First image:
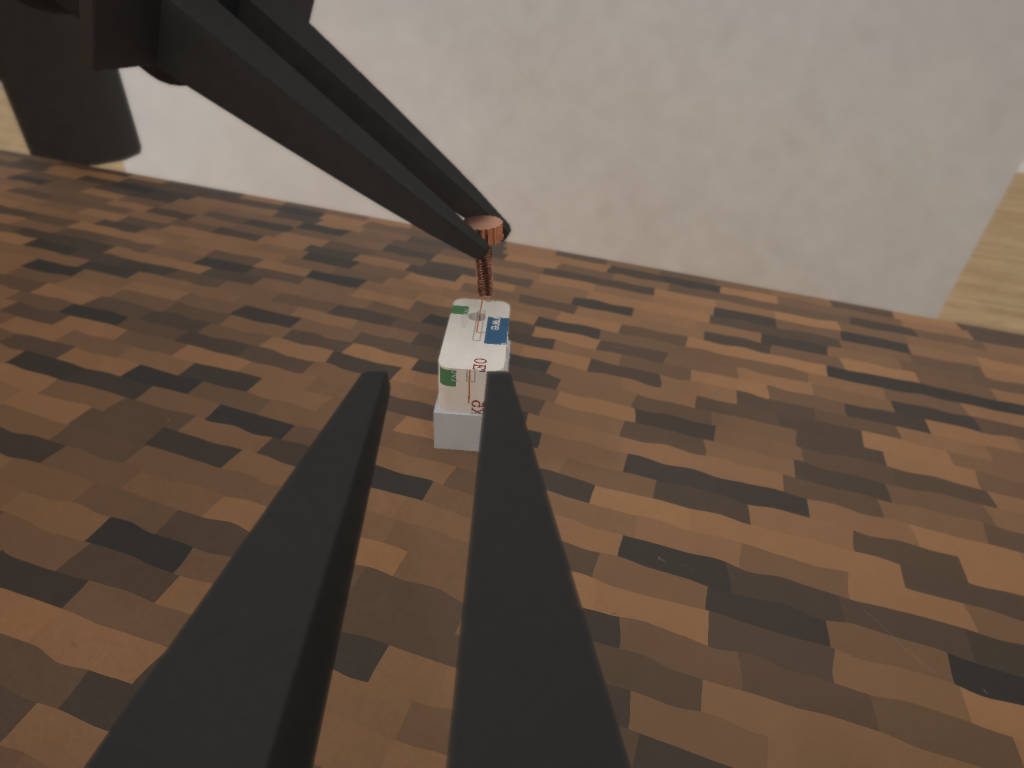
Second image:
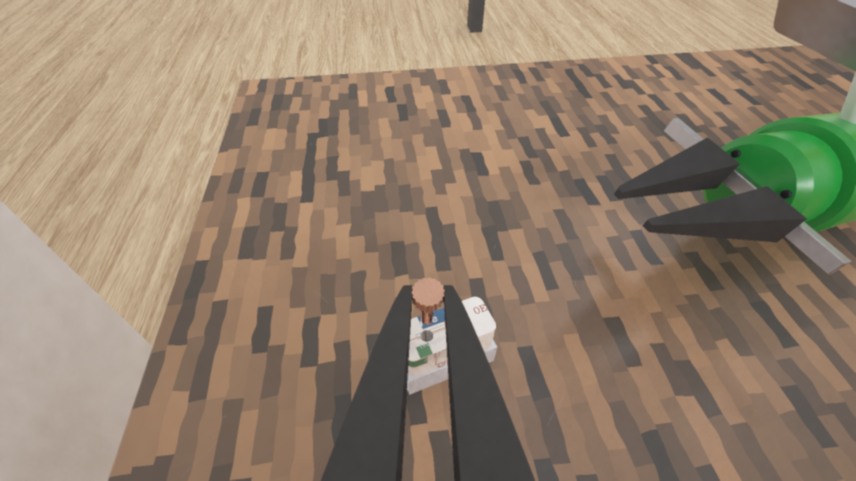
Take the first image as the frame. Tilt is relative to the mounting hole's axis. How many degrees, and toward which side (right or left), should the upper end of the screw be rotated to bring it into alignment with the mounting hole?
4.8° to the right

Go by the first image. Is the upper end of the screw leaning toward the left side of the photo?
Yes

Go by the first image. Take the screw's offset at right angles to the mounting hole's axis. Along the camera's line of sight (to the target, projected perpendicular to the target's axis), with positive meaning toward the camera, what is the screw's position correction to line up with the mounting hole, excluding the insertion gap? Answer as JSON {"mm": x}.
{"mm": -1.4}

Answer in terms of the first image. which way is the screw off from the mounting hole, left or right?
right

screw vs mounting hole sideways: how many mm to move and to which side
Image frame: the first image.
2.8 mm, left
